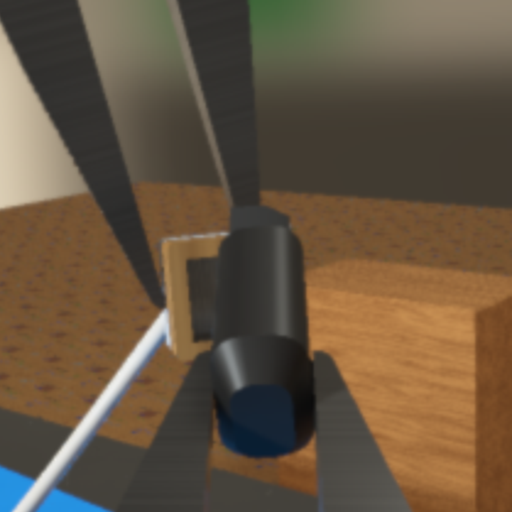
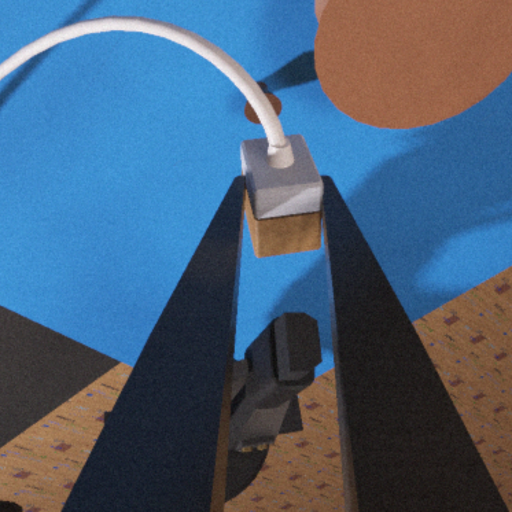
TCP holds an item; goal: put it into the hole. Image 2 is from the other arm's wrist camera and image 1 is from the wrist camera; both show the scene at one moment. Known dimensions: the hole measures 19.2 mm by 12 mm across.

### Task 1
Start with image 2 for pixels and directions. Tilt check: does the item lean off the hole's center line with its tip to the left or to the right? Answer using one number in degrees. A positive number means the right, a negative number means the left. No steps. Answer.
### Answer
17
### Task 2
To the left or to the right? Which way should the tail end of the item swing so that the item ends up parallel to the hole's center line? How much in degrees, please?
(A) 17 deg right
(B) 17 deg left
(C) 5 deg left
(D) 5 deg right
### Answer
A
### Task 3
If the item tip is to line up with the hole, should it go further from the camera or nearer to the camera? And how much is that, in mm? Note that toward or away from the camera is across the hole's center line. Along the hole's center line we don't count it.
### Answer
Further, 12.0 mm
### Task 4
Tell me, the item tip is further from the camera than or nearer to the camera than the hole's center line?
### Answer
Nearer
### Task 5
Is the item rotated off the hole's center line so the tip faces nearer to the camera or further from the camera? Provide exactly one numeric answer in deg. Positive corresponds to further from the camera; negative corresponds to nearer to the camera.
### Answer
-24
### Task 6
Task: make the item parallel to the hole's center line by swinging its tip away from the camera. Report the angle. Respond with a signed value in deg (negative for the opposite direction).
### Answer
24
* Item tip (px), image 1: (263, 246)
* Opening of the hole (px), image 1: (215, 298)
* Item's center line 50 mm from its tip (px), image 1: (263, 407)
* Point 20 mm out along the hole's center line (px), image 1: (228, 307)
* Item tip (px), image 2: (303, 340)
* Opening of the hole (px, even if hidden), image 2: (280, 223)
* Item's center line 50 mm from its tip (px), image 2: (263, 376)
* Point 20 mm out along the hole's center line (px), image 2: (280, 270)
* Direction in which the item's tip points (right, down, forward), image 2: [0.28, -0.57, -0.77]
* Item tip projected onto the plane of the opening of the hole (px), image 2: (305, 251)
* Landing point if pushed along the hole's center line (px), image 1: (231, 238)
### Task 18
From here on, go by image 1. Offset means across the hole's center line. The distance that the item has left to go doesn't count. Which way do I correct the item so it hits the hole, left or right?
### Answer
left
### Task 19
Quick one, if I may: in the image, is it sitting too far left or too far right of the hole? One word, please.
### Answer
right
